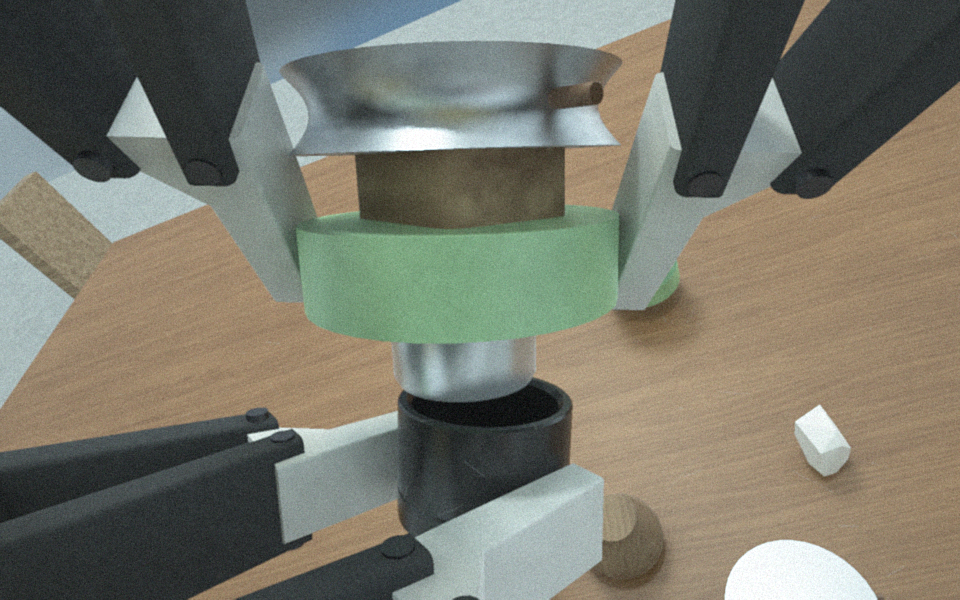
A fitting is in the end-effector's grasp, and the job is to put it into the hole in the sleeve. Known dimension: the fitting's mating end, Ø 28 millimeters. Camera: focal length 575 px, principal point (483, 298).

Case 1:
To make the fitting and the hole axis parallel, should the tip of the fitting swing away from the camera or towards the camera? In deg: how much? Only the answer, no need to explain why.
towards, 3°

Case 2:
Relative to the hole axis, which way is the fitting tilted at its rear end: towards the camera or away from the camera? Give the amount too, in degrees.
towards, 3°

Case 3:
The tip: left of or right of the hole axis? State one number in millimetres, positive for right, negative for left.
-3.9

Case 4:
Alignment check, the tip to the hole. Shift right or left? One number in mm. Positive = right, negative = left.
3.9

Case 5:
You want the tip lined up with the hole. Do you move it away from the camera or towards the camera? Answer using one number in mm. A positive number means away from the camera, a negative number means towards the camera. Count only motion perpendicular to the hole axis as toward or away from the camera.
-3.3

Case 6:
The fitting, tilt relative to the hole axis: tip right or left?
right

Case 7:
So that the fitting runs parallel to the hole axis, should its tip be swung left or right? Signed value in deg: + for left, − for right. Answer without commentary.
3

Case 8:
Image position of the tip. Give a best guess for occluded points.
(465, 374)

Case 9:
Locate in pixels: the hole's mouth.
(485, 396)

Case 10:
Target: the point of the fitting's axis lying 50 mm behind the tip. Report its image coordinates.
(454, 110)

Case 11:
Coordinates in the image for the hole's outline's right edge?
(557, 397)

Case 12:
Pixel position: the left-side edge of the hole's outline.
(412, 394)

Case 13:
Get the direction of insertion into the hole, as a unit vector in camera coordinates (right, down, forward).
[-0.02, 0.98, 0.18]

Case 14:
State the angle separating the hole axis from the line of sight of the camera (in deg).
70°

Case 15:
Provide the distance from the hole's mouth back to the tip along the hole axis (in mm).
3.3 mm

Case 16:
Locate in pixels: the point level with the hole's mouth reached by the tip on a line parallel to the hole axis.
(465, 390)

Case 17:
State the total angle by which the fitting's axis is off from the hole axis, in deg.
5°
